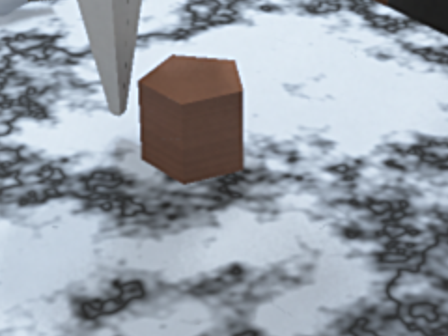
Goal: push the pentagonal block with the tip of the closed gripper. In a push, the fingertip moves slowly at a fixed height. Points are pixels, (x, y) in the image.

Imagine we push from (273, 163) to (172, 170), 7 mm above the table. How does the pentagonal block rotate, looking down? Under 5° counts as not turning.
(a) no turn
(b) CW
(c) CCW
b
